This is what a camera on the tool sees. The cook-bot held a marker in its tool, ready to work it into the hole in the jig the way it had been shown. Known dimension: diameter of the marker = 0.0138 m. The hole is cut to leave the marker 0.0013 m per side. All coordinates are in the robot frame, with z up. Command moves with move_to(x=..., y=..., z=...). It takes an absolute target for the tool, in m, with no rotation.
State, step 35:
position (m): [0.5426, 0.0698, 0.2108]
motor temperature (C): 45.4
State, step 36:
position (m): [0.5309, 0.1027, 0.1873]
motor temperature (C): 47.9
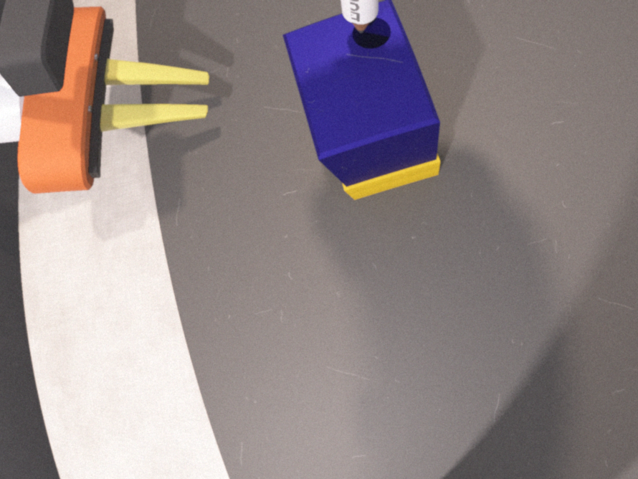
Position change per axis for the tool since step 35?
[-0.0117, 0.0329, -0.0235]
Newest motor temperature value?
47.9 C
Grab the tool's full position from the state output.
[0.5309, 0.1027, 0.1873]
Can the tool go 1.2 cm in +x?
move_to(x=0.5429, y=0.1027, z=0.1873)
